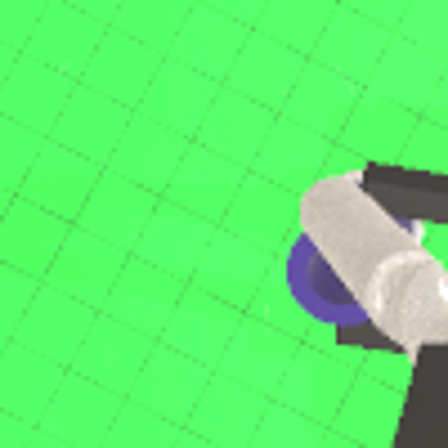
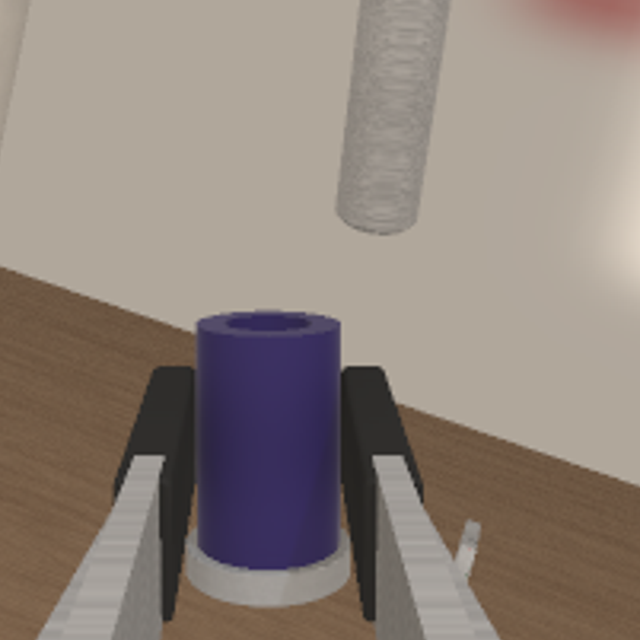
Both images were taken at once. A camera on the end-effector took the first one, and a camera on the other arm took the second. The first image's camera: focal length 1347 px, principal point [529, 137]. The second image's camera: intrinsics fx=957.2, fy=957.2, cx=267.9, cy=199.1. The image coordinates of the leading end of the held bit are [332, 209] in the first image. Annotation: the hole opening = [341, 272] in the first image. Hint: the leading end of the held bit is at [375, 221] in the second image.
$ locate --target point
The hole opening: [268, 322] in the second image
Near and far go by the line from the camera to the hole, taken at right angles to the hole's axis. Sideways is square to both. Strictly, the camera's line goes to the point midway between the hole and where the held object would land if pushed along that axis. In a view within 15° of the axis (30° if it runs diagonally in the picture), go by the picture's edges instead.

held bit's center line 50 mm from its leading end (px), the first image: [403, 288]
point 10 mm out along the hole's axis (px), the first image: [333, 289]
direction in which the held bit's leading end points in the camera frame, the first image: [-0.33, -0.16, 0.93]
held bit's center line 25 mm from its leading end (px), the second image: [398, 47]
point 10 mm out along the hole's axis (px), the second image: [268, 251]
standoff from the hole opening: 14 mm
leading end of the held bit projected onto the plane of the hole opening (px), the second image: [374, 320]
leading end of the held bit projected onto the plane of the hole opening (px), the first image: [345, 190]
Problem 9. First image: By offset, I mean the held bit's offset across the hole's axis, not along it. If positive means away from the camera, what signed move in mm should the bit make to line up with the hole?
+14 mm
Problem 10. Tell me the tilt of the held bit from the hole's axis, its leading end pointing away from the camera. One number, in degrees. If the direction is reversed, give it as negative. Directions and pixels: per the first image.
11
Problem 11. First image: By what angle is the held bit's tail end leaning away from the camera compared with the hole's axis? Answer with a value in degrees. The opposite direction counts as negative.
-11
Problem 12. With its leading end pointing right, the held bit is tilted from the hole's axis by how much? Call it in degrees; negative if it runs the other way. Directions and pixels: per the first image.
-17
